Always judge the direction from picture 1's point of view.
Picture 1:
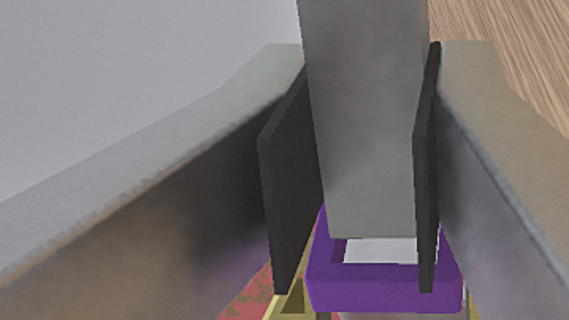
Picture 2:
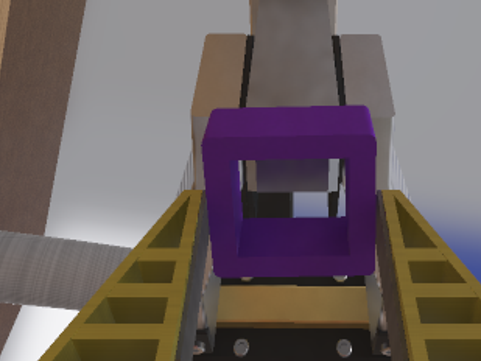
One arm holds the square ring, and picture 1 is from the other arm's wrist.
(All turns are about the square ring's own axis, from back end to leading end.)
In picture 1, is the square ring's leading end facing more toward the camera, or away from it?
toward
